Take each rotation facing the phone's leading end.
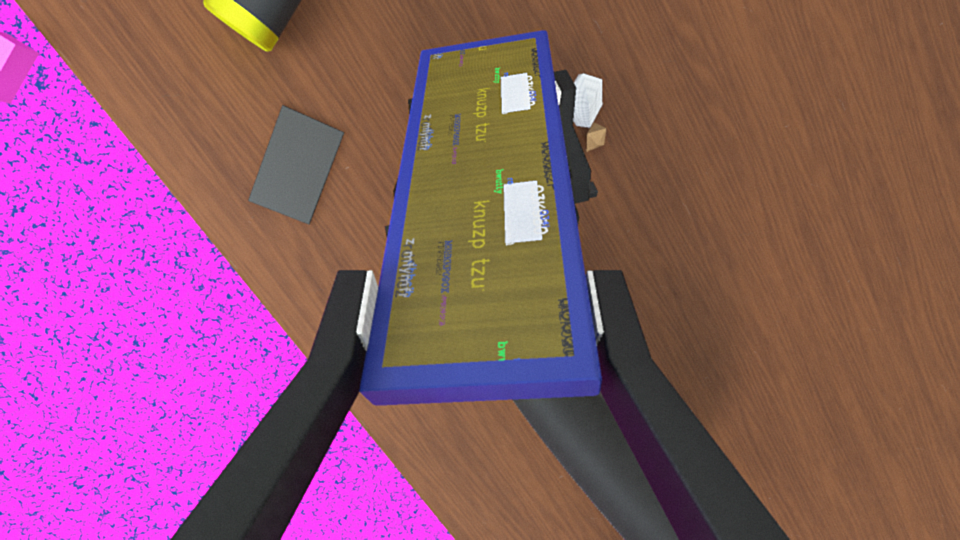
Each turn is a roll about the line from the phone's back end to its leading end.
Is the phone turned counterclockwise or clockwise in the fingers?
clockwise
